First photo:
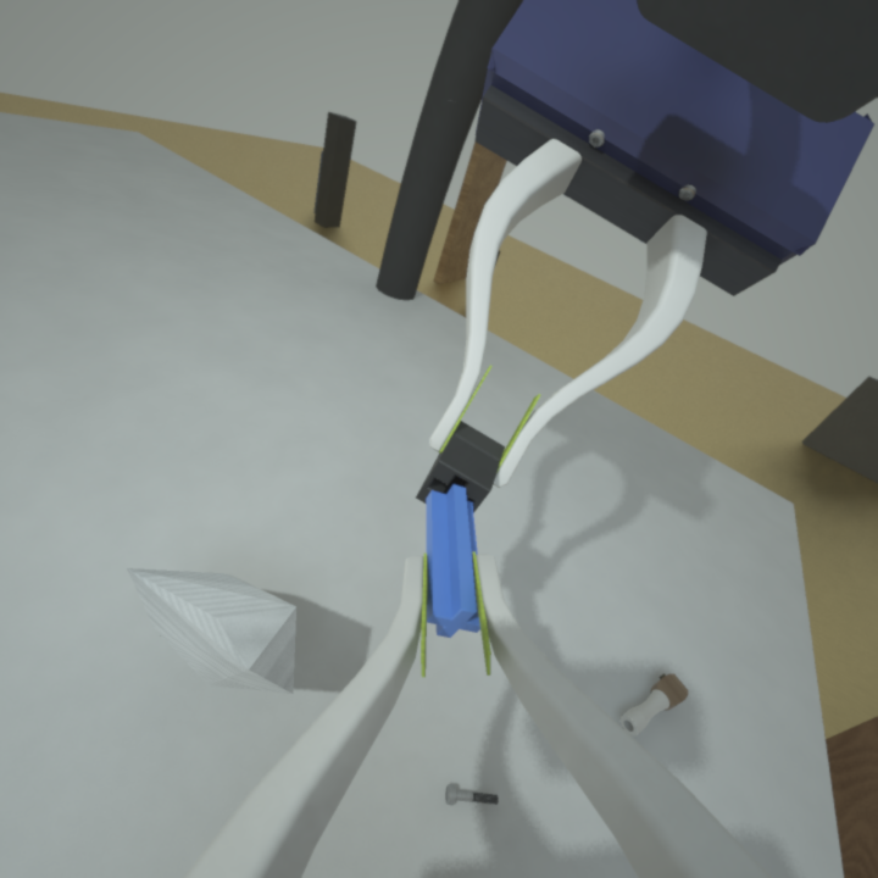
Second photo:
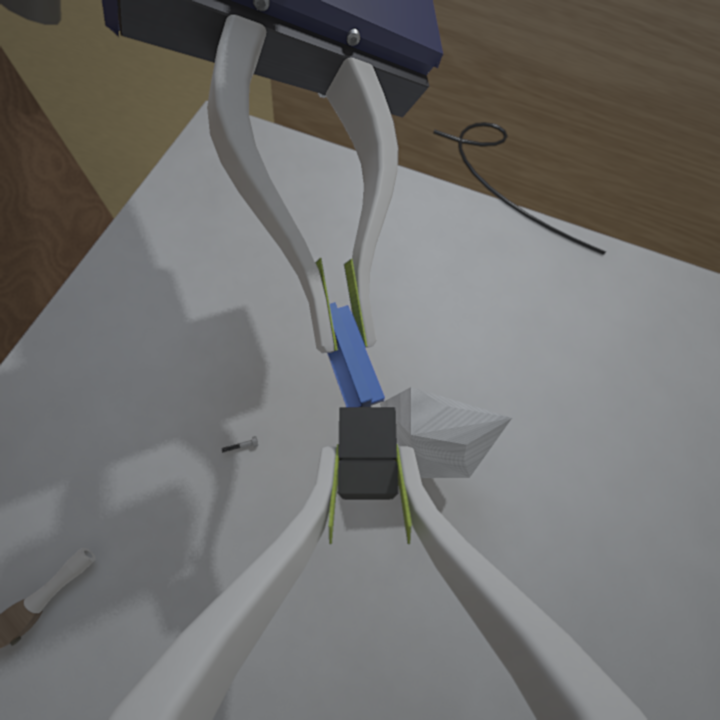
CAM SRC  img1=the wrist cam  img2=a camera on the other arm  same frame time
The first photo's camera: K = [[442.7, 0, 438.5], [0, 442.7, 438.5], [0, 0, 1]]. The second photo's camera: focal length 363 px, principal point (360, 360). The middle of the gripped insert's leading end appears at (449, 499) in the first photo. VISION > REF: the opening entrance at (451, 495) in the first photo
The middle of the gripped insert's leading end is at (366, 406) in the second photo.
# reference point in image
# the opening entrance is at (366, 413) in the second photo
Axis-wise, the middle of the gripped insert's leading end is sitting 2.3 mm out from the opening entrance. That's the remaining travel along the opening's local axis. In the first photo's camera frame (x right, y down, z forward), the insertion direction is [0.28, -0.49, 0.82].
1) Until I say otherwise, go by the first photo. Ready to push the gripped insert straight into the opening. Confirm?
No. Tilt the gripped insert's back end 19° left and 4° to the near side, pivoting on its tip. Then slide it straight in.

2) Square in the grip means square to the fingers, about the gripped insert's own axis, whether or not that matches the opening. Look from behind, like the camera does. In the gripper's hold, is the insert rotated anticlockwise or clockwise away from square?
It's rotated clockwise by 26 degrees.

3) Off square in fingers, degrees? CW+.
+26°

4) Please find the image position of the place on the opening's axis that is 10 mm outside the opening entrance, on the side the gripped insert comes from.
(442, 516)

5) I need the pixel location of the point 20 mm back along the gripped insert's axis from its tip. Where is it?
(452, 557)

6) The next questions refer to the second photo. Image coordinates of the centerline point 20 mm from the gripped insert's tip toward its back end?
(347, 354)

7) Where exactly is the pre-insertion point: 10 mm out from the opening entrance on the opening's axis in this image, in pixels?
(366, 384)

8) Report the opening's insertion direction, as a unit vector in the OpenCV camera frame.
[0.00, 0.93, -0.36]

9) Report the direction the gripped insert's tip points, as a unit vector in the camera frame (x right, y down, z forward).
[0.34, 0.87, -0.35]

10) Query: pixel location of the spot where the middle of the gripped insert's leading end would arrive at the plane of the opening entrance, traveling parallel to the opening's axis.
(366, 413)

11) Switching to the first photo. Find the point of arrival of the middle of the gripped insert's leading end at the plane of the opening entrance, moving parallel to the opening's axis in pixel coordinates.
(451, 495)
